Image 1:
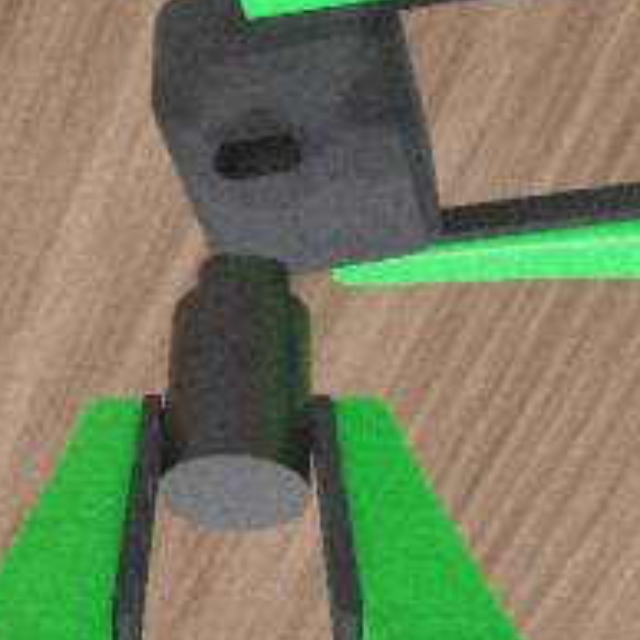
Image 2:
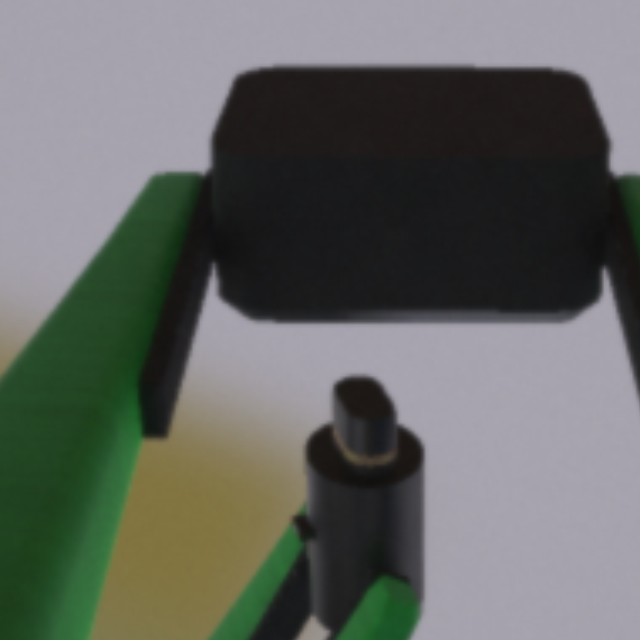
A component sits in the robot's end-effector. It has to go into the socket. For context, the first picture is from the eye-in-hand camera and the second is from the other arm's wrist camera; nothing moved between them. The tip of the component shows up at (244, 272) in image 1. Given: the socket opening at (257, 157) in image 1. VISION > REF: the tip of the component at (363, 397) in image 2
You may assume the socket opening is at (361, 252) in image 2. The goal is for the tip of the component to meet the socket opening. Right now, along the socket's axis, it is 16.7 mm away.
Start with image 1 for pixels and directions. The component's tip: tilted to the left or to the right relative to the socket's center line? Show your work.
Tip at (244, 272)
20 mm back along its center line: (237, 431)
If it were straight, that would be at (245, 430)
The difference has a component of 7.8 px to the left
At about 10.72 px/mm, that's 7.8 / 10.72 = 0.7 mm
Its back end leans asin(0.7 / 20) = 2° that way, so its tip points to the right
So: right
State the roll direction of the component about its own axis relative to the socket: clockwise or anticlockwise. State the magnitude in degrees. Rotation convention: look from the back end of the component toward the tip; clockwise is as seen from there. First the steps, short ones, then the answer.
Across its tip, its midline runs from (199, 269) to (289, 275)
Matched to the socket, that would run from (201, 279) to (288, 265)
So it's rolled about 19° clockwise
So: clockwise, 19°
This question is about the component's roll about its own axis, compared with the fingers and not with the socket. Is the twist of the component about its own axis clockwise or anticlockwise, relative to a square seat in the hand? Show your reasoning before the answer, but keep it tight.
Across its tip, its midline runs from (199, 269) to (289, 275)
Square in the fingers, that would run from (199, 271) to (289, 273)
So it's rolled about 4° clockwise
So: clockwise
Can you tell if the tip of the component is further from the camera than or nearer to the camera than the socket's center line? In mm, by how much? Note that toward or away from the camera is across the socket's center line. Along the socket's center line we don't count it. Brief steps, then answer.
Image 1: tip at (244, 272), socket at (257, 157)
Image 2: tip at (363, 397), socket at (361, 252)
Let g be the gap along the axis, d the offset away from image 1's camera, and s the offset to the right in image 1
s ≈ -1.5 mm
In image 1 it looks 11.6 mm out along the axis: 0.68 g + 0.74 d + 0.01 s = 11.6
In image 2 it looks 14.8 mm out along the axis: 0.92 g - 0.08 d + 0.38 s = 14.8
Solving: g = 16.7 mm, d = 0.3 mm
So: further, 0.3 mm
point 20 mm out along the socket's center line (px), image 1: (259, 293)
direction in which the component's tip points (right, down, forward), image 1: [0.05, -0.83, 0.55]
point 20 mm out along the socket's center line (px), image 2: (363, 432)
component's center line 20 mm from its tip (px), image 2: (366, 553)
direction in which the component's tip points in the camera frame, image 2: [-0.01, -0.90, -0.43]
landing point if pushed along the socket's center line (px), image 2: (362, 246)
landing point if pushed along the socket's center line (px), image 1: (243, 160)
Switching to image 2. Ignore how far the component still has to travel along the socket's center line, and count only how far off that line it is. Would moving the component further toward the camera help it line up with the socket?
Yes
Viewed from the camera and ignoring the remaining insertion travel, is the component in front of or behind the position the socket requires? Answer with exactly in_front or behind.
behind
